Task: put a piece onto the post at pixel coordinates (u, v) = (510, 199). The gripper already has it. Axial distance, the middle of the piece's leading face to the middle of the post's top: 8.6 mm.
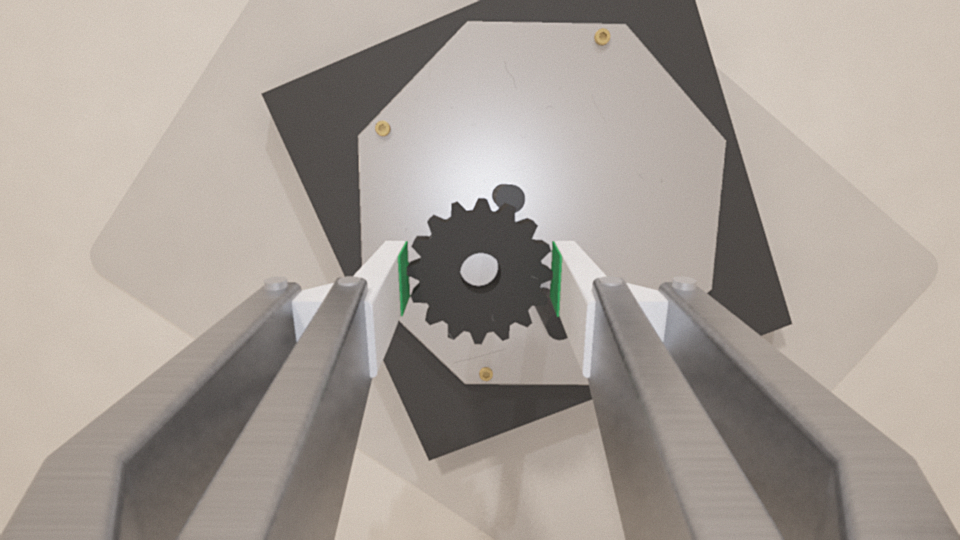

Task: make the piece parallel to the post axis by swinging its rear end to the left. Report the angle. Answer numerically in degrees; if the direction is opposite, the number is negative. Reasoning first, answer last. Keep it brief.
Leading end at x=478, y=266
10 mm back along its center line: x=480, y=272
If it were straight, that would be at x=479, y=272
The difference has a component of 1.5 px to the right
At about 3.49 px/mm, that's 1.5 / 3.49 = 0.4 mm
Its rear end leans asin(0.4 / 10) = 2° that way, so its leading end points to the left
Answer: +2
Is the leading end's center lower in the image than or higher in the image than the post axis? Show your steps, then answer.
Leading end at x=478, y=266, post at x=510, y=199
Gap along the axis ≈ 8.6 mm
Pushed straight on, it lands at x=478, y=262
Its miss has a component of 63.2 px toward the bottom of the picture
Scale that way ≈ 3.12 px/mm
Offset = 63.2 / 3.12 = 20.3 mm
Answer: Lower
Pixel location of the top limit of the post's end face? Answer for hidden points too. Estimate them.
x=511, y=184
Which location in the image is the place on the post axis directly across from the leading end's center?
x=512, y=200
